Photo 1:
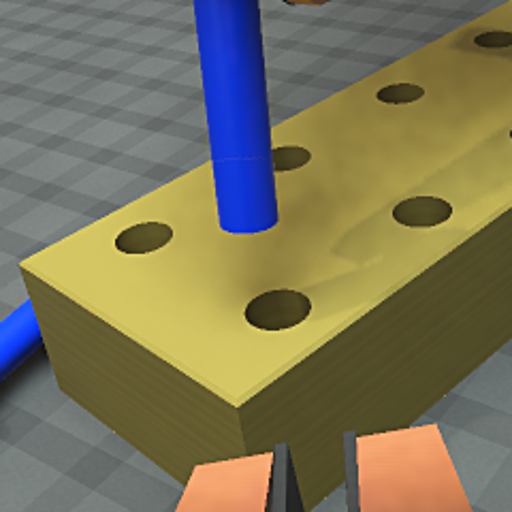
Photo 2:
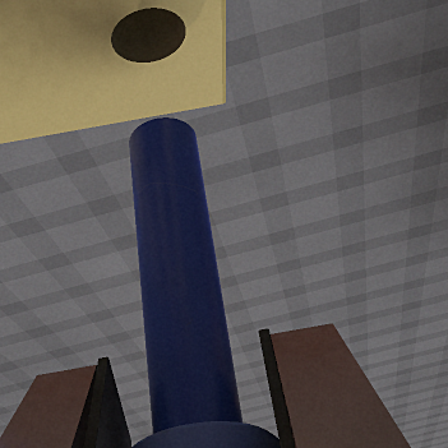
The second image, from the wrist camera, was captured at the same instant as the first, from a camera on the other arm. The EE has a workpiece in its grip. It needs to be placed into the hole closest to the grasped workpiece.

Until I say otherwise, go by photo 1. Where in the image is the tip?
(248, 221)
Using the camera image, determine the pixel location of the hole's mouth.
(277, 309)
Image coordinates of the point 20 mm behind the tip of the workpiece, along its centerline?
(235, 88)
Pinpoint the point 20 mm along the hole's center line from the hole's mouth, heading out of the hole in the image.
(260, 199)
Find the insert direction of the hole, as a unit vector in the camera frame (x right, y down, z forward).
[0.11, 0.84, 0.53]
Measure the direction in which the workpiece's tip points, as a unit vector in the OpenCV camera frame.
[0.07, 0.91, 0.41]
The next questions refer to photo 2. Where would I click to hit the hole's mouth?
(148, 36)
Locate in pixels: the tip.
(162, 141)
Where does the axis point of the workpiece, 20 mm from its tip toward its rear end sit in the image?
(178, 271)
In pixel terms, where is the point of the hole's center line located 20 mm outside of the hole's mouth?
(174, 151)
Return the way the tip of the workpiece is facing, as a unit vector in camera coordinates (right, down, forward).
[-0.10, -0.75, 0.65]
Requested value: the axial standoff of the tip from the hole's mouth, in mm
17
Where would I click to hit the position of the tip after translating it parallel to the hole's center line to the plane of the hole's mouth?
(142, 47)
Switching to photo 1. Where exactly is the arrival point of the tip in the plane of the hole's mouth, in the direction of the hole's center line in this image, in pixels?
(264, 312)
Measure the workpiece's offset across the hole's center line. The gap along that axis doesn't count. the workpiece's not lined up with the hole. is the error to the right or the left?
to the left
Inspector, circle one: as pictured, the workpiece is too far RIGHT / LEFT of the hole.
Left
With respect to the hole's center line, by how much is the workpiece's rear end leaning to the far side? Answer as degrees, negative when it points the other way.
8
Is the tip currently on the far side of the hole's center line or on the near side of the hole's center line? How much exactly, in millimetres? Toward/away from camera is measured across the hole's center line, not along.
0 mm
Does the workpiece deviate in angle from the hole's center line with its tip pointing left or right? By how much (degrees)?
3° left
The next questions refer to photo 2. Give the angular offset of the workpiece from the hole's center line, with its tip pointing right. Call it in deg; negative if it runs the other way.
4
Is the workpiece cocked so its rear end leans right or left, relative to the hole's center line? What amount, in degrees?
4° left
